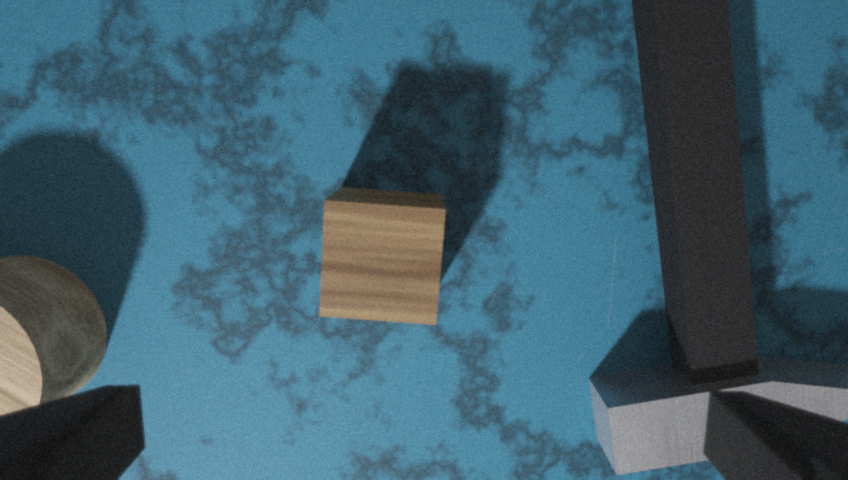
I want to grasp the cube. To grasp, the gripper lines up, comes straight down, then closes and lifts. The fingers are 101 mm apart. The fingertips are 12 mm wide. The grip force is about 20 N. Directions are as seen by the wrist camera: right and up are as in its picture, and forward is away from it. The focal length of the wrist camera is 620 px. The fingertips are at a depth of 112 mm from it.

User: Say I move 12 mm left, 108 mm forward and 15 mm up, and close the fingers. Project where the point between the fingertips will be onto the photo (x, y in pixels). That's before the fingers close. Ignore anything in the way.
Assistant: (388, 288)

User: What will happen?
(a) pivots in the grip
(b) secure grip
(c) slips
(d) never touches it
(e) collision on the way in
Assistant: b

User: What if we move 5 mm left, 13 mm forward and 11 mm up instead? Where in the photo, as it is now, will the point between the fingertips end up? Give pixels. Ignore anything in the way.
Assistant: (399, 343)

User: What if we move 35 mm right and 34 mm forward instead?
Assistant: (574, 377)

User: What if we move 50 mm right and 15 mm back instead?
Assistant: (744, 446)

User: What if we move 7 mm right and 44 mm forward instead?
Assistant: (453, 368)

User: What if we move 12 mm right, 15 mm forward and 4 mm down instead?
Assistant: (484, 417)
